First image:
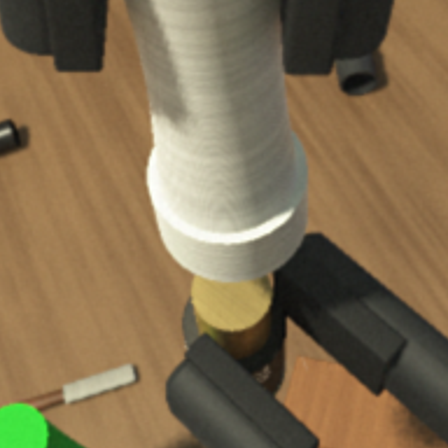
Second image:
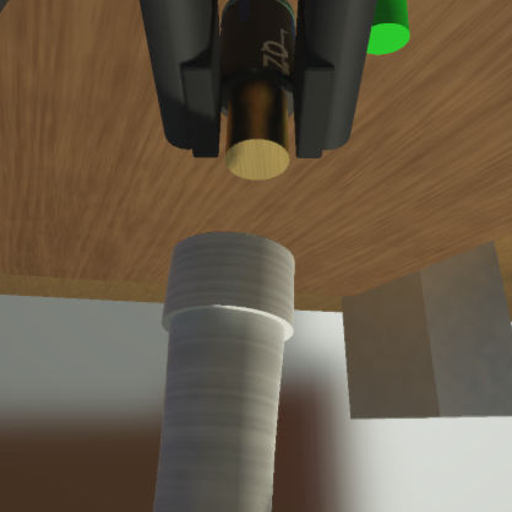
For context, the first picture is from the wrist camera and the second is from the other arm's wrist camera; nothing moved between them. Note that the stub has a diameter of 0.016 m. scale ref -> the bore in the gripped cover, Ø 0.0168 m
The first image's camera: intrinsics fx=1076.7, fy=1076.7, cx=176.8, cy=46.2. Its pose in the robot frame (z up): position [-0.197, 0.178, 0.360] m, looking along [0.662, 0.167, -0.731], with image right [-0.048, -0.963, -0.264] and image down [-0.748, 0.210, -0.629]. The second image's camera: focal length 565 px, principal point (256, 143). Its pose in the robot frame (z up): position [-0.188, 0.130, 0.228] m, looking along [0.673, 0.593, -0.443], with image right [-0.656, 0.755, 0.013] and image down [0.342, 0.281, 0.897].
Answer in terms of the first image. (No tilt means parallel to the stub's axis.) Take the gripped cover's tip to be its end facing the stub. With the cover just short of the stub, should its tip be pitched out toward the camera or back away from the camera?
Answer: Back away from the camera
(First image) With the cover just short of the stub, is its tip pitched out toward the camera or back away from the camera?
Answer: Out toward the camera
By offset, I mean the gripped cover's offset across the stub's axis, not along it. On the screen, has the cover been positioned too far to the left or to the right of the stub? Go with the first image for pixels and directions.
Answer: It has been positioned too far to the right.
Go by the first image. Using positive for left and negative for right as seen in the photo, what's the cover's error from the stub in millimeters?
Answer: -1.5 mm
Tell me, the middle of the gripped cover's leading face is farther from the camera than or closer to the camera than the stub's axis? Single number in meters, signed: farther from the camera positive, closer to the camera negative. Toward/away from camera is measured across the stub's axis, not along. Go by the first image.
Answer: 0.0062
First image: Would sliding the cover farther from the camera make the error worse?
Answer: Yes
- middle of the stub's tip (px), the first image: (231, 290)
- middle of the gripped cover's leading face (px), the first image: (232, 213)
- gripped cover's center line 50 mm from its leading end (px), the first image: (211, 51)
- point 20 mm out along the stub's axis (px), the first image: (228, 256)
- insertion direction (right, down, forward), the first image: [0.07, 0.51, 0.86]
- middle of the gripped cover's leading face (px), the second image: (233, 258)
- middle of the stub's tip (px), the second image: (257, 160)
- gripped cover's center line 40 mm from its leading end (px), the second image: (216, 464)
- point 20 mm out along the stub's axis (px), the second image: (256, 229)
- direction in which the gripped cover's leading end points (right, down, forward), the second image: [0.05, -0.81, 0.58]
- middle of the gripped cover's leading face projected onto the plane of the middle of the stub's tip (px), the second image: (236, 169)
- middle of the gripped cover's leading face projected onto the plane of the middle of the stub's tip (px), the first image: (236, 260)
